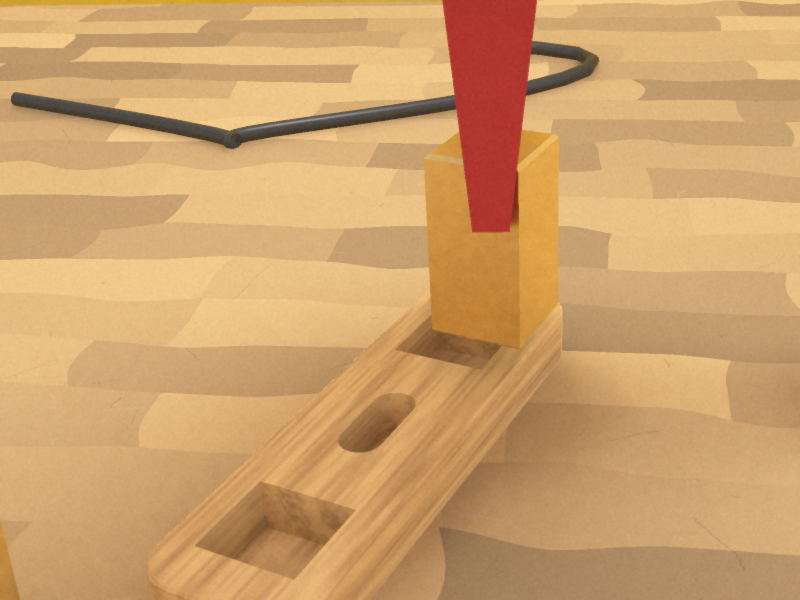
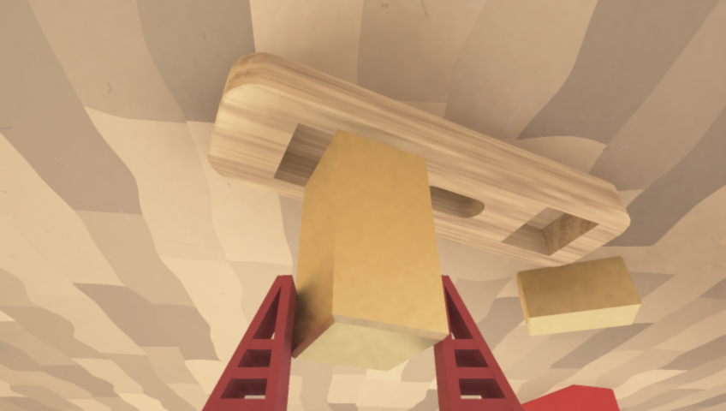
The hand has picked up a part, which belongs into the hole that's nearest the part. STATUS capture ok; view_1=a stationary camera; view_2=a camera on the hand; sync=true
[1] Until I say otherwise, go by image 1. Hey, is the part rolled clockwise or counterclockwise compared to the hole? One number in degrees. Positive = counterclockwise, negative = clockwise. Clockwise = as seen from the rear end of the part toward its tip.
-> 0
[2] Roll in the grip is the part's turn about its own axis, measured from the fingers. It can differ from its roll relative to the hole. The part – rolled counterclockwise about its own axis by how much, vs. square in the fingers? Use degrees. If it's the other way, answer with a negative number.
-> -26
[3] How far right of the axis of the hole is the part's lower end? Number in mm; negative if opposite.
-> 7.8
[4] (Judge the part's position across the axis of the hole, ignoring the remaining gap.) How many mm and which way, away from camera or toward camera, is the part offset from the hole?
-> 8.9 mm toward the camera.
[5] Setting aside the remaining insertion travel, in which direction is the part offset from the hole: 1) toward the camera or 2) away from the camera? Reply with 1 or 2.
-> 1
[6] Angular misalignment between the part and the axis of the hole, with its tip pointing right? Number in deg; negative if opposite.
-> 1
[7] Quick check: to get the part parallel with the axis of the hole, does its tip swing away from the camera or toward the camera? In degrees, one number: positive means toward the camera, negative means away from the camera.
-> 0
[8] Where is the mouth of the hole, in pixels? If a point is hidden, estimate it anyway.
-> (458, 337)
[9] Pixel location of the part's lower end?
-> (495, 320)
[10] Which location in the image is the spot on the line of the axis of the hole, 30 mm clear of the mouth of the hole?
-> (454, 206)
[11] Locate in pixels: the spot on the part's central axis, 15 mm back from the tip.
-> (494, 252)
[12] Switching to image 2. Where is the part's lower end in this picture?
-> (362, 170)
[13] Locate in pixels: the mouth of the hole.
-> (325, 164)
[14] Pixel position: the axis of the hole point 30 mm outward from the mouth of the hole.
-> (317, 278)
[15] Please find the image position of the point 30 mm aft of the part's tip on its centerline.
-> (364, 304)
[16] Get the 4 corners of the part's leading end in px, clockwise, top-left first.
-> (340, 130), (419, 156), (380, 203), (309, 183)
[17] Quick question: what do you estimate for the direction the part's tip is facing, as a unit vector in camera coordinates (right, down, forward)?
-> [-0.01, -0.80, 0.60]
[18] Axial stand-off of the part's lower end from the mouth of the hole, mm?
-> 9.0 mm
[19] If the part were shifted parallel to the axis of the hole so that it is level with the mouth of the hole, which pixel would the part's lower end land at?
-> (362, 140)
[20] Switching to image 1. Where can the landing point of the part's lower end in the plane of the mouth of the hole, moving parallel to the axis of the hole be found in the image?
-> (496, 358)
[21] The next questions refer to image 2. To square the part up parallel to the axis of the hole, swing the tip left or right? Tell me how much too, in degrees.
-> 0°
